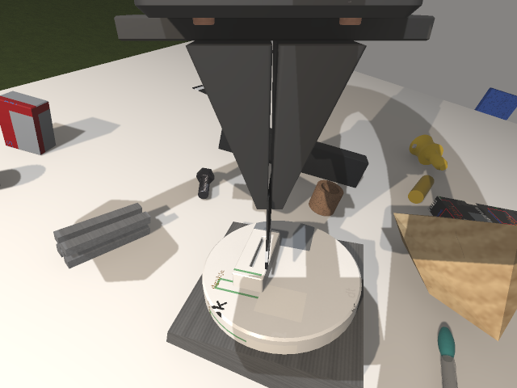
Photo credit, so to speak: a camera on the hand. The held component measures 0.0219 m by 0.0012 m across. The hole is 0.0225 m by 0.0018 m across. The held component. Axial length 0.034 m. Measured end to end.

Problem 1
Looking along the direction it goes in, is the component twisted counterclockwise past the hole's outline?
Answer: Yes.
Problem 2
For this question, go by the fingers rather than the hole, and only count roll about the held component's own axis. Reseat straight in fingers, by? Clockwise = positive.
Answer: -6°
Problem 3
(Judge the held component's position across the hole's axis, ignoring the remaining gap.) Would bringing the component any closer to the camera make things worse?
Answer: Yes
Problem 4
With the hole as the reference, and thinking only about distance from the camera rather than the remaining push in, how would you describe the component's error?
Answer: Closer to the camera than the target
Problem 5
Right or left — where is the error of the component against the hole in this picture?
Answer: Right
